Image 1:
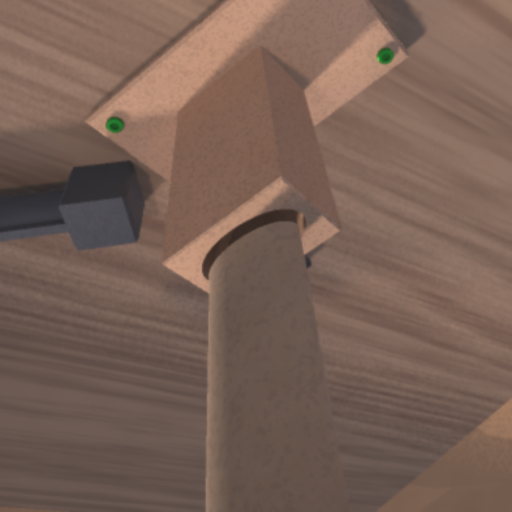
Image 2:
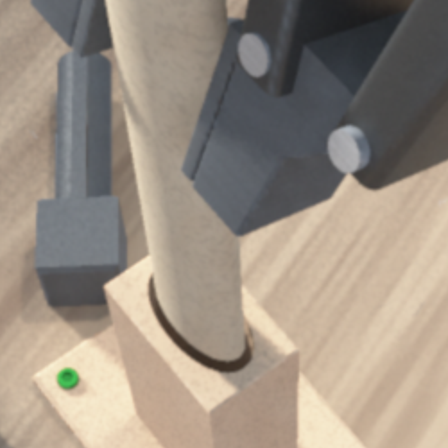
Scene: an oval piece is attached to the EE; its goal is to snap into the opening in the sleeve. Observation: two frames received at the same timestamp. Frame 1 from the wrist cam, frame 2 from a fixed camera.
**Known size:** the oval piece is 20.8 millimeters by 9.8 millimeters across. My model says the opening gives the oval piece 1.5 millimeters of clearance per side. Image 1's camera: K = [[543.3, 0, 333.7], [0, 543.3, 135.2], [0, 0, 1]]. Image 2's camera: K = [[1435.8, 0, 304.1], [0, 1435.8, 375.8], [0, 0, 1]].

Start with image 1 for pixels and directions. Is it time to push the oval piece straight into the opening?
Yes. It's lined up and straight, so slide it straight in.
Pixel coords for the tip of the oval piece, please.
(254, 254)
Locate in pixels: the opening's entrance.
(253, 247)
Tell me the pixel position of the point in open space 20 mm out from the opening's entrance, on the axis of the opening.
(260, 336)
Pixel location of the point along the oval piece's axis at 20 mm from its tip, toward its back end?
(261, 345)
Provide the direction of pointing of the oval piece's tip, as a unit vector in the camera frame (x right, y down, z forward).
[-0.18, -0.55, 0.82]
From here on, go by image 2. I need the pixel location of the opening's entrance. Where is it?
(200, 317)
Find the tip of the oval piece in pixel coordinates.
(199, 312)
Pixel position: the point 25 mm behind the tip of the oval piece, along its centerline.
(191, 236)
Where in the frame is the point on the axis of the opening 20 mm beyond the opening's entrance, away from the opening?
(193, 258)
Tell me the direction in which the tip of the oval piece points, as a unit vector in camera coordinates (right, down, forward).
[-0.01, 0.41, 0.91]
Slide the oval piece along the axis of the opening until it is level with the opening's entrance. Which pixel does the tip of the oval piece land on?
(200, 317)
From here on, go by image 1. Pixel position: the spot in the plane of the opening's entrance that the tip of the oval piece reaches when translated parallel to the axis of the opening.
(253, 247)
